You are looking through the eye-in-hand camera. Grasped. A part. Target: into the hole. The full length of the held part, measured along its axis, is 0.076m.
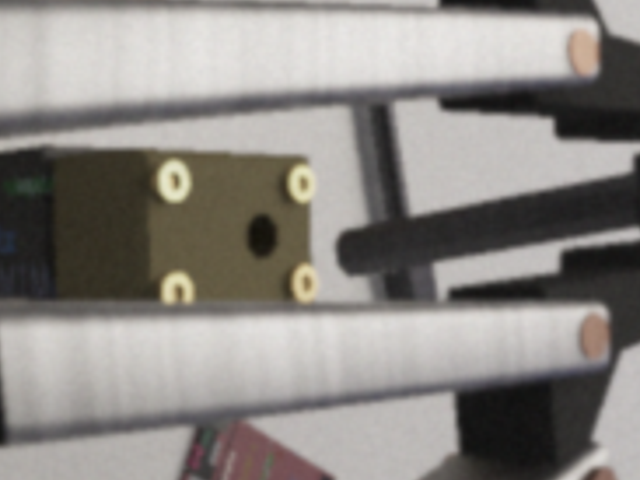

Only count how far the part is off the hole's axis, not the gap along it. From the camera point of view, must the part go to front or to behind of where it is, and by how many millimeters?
To behind, 13.2 mm

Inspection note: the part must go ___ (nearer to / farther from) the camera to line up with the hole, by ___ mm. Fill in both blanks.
Farther from, 13.2 mm

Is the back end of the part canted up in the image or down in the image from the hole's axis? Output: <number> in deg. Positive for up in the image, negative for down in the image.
7

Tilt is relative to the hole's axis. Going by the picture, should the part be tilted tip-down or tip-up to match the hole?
tip-up

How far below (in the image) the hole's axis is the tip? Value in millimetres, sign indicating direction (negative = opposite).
3.1

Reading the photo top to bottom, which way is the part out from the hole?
Toward the bottom

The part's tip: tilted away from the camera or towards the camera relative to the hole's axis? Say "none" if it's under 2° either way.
none

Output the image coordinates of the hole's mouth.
[262, 236]

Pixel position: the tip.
[350, 253]

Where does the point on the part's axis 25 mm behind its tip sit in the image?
[481, 228]

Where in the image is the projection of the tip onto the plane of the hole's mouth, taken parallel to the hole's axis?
[207, 255]

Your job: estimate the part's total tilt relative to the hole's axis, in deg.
7°
